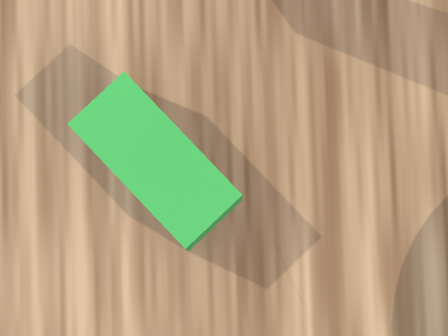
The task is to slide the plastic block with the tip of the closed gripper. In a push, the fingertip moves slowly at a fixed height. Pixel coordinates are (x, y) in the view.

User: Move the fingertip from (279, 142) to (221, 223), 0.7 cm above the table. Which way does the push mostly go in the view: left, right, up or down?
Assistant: down

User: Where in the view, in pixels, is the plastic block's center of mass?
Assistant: (156, 163)

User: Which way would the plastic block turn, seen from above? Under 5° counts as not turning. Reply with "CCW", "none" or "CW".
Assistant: CW
